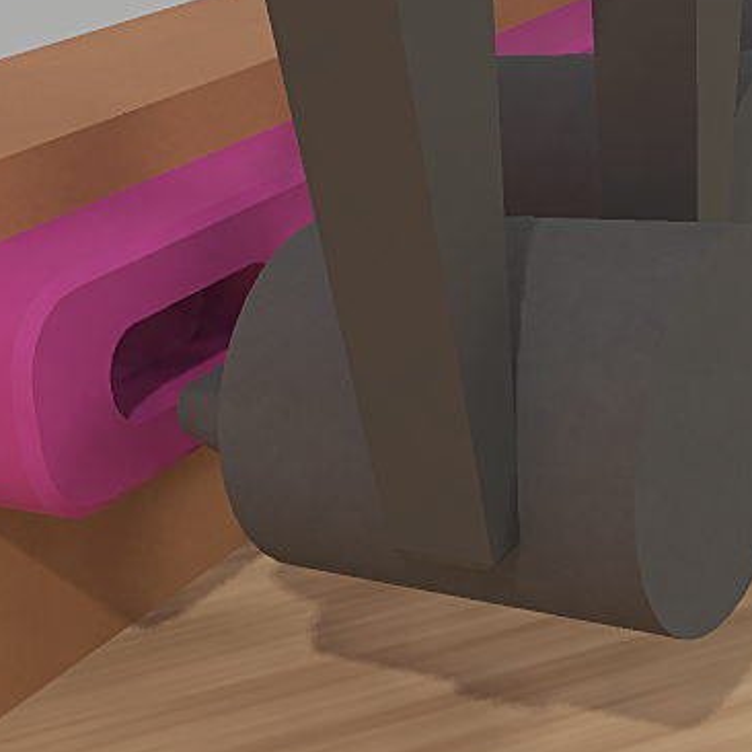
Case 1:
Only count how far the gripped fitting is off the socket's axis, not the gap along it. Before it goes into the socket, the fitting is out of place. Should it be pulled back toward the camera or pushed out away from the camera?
Pushed out

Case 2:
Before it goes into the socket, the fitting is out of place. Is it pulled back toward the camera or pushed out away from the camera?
Pulled back

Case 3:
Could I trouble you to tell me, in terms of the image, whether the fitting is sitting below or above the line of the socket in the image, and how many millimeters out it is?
Below, 3.9 mm

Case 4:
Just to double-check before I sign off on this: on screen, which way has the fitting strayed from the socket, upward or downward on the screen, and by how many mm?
Downward, 3.9 mm
